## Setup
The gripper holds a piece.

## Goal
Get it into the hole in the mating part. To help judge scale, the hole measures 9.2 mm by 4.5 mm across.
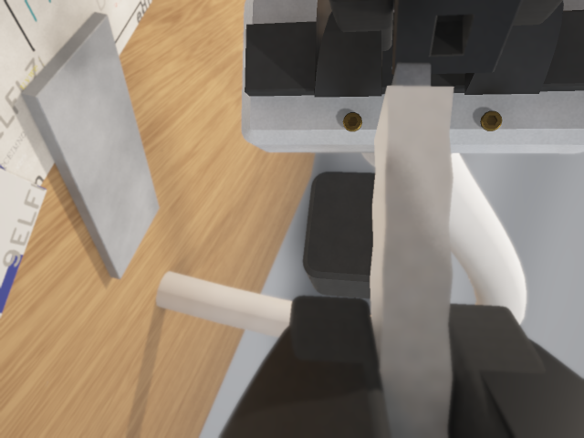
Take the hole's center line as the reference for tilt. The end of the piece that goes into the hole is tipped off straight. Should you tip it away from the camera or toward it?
away
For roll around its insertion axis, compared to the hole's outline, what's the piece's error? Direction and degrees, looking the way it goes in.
Clockwise 5°
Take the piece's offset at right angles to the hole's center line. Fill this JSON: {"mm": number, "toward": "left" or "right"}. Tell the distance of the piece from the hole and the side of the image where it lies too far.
{"mm": 5.5, "toward": "left"}
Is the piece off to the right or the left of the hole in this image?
The left
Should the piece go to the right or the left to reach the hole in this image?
The right
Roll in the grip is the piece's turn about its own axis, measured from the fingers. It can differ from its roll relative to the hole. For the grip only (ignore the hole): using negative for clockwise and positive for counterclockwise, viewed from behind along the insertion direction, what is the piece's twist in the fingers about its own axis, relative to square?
3°
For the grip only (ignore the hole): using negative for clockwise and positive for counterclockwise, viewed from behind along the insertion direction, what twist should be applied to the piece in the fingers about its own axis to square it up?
-3°
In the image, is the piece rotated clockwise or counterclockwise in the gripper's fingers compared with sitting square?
counterclockwise
